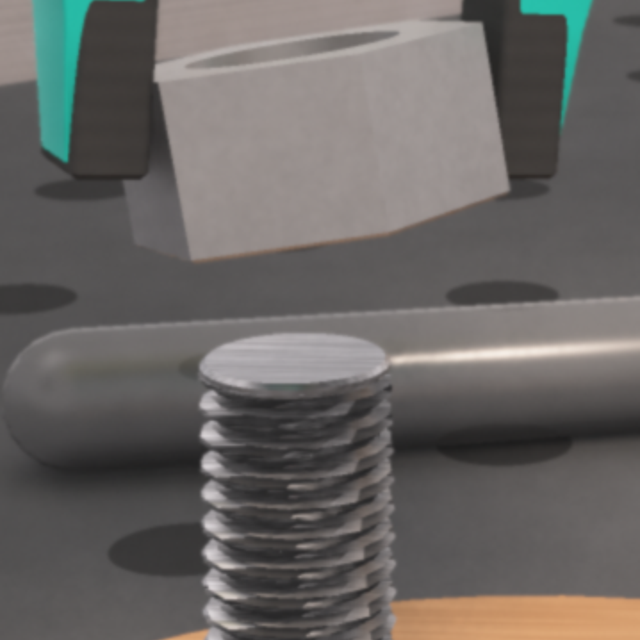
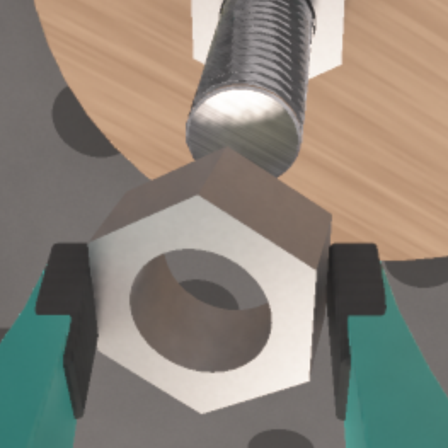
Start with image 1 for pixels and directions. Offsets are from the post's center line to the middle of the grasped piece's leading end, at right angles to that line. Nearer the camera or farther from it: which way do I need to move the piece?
Farther from it.
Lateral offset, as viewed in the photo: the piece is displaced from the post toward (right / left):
Right
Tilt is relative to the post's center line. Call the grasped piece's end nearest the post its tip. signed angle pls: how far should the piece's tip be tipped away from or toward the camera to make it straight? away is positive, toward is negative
+6°
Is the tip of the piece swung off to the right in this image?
Yes.
